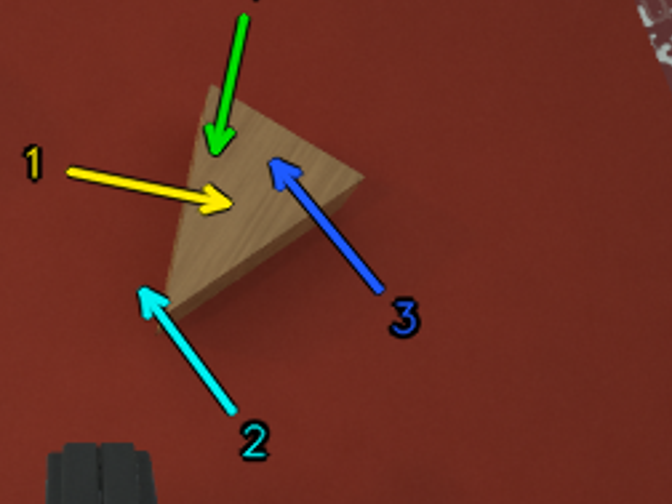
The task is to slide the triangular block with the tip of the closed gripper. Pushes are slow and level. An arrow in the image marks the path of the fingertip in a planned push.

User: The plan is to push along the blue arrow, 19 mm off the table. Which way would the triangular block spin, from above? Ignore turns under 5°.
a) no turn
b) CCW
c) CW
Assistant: b
